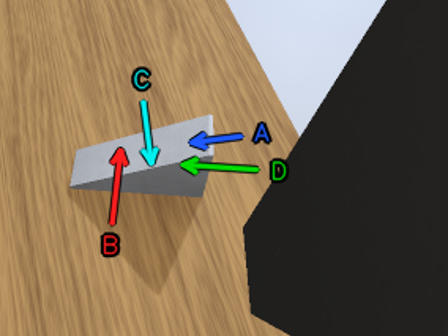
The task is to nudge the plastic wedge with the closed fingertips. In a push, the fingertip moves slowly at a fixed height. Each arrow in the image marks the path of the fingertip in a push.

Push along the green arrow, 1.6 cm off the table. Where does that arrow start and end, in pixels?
From (256, 169) to (183, 164)

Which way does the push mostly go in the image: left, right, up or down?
left

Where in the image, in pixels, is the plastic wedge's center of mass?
(157, 162)

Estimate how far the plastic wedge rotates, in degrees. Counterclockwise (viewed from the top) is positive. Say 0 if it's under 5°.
0
